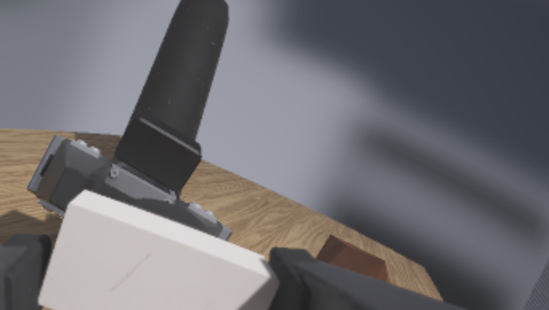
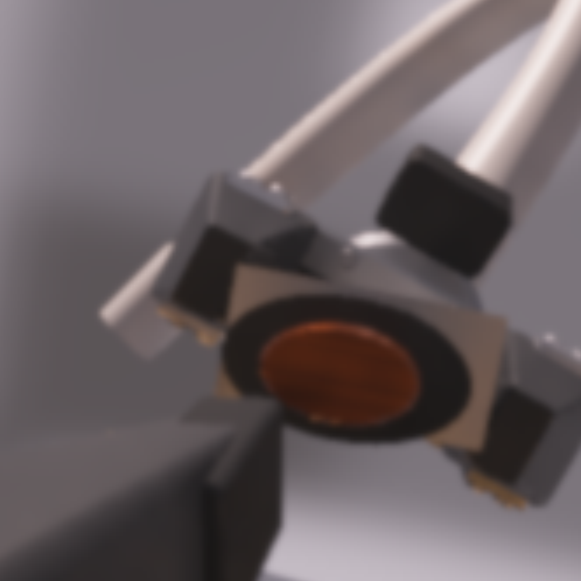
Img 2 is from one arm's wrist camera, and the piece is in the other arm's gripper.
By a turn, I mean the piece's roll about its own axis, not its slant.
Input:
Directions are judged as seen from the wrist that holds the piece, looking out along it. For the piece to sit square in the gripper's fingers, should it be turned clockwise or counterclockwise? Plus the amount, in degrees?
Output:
counterclockwise, 17.6 degrees
